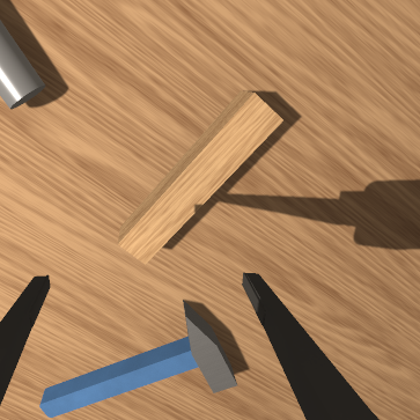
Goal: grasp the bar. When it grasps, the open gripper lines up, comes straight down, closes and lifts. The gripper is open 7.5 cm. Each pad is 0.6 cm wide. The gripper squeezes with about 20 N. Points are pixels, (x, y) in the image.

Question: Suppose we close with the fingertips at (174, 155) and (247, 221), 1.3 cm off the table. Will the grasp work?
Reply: Yes.
